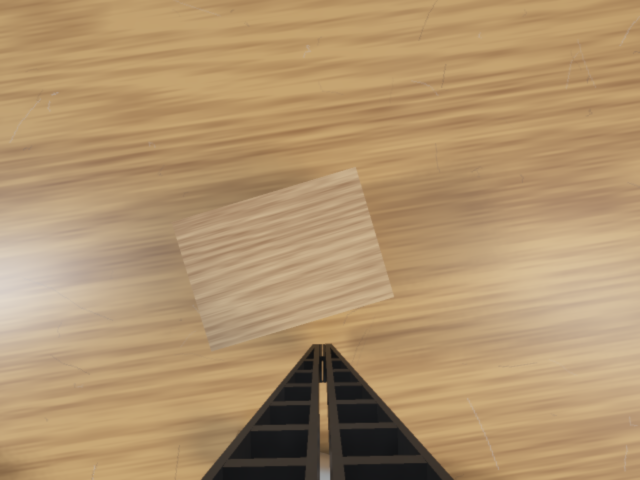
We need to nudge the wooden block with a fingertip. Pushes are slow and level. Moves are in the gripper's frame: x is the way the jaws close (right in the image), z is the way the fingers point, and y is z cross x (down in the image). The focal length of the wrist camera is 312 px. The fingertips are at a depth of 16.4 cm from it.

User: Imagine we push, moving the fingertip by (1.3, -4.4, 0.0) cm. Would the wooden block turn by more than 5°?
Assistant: Yes.
